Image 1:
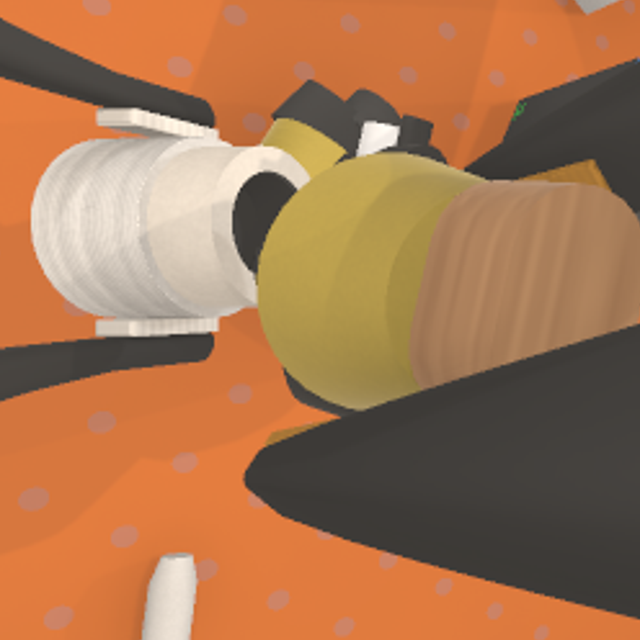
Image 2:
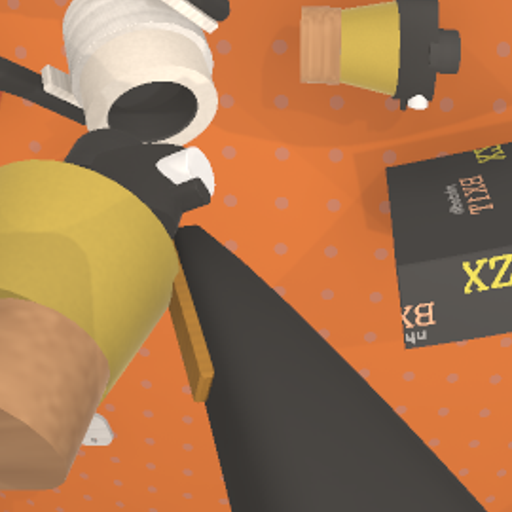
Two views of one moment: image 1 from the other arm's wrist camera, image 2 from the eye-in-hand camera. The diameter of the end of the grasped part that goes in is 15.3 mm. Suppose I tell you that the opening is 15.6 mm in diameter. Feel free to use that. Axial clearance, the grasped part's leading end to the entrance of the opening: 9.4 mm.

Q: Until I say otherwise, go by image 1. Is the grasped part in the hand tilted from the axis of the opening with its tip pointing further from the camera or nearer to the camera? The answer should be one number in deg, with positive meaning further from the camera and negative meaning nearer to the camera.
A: 31

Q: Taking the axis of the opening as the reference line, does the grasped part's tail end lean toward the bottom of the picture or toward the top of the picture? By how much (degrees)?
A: 4° down

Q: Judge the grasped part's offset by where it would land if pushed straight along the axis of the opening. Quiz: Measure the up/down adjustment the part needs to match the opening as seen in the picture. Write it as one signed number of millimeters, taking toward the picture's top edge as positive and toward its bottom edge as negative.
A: +6.1 mm

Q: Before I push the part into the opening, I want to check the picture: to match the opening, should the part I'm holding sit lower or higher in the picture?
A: higher

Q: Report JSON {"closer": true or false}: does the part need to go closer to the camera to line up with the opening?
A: {"closer": false}

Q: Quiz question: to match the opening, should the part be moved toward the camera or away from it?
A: Away from it
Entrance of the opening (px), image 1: [273, 226]
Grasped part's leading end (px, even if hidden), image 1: [311, 269]
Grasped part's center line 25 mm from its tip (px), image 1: [410, 284]
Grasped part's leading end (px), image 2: [114, 165]
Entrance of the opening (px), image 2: [152, 113]
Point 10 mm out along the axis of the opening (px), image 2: [164, 158]
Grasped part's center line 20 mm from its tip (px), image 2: [73, 243]
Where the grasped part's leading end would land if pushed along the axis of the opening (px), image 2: [106, 122]
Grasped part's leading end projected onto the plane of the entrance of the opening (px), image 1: [247, 269]

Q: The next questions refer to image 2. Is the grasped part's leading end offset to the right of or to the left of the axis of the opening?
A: Left

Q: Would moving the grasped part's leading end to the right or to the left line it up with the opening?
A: Right

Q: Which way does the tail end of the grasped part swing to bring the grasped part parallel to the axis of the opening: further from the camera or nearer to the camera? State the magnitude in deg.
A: 22° further

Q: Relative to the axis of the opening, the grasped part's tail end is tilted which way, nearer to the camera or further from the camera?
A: Nearer
